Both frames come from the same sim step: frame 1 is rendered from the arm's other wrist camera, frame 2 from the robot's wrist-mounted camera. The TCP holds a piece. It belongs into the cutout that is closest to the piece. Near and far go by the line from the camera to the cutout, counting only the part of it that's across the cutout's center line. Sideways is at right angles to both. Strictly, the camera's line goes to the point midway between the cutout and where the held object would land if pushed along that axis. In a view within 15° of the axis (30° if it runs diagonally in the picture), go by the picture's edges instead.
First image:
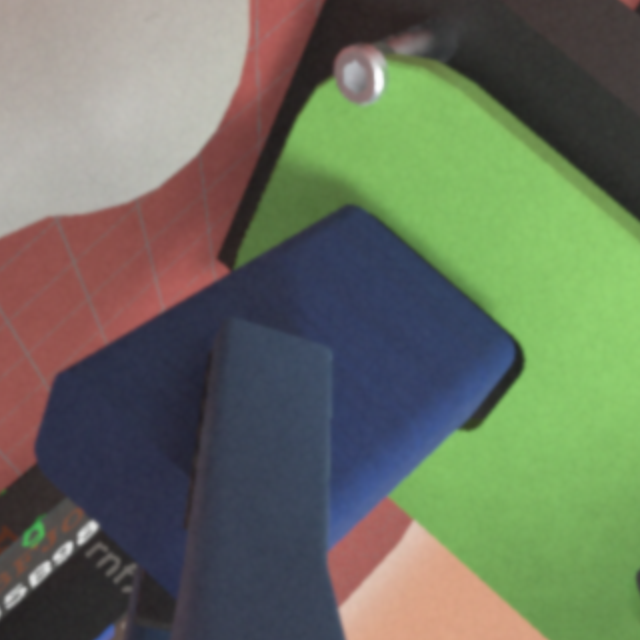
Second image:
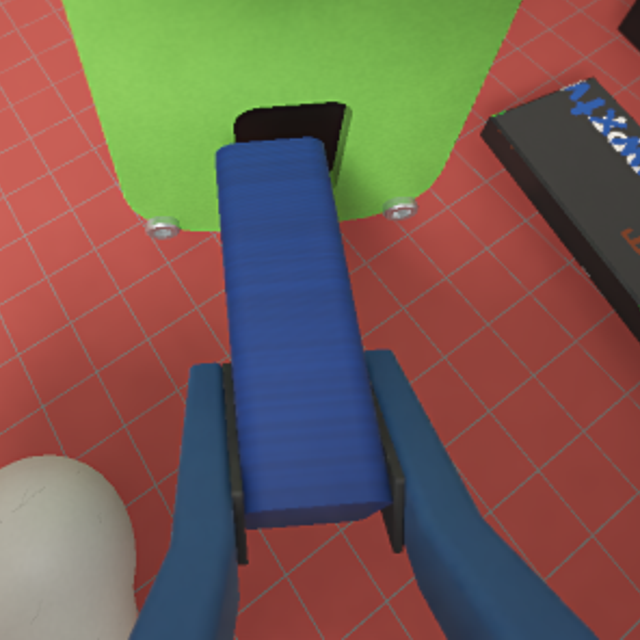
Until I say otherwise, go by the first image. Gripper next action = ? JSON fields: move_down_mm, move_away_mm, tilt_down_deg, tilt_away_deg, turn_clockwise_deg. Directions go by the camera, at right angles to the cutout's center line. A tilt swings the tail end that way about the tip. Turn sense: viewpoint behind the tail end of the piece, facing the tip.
{"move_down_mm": 1.5, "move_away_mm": 3.7, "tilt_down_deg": 0, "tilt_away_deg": 0, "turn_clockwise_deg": 0}
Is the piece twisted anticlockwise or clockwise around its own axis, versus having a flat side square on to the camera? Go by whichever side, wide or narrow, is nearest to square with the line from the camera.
Anticlockwise
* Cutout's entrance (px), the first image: (413, 324)
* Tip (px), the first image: (404, 316)
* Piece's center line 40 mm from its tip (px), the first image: (176, 489)
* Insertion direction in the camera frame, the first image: [0.54, -0.50, 0.67]
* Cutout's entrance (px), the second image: (289, 157)
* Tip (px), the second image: (267, 187)
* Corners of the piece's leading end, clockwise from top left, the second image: (213, 145), (326, 135), (311, 221), (220, 228)
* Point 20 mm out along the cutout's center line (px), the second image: (308, 279)
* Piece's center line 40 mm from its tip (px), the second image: (306, 481)
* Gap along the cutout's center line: 4.8 mm
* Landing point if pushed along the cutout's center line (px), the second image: (264, 160)
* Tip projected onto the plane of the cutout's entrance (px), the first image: (425, 300)
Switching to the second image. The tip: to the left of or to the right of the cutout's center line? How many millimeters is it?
Left, 4.0 mm
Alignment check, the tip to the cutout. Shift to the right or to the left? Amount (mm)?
Right, 4.0 mm
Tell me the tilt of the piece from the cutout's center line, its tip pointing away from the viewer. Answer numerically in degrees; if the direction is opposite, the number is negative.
0
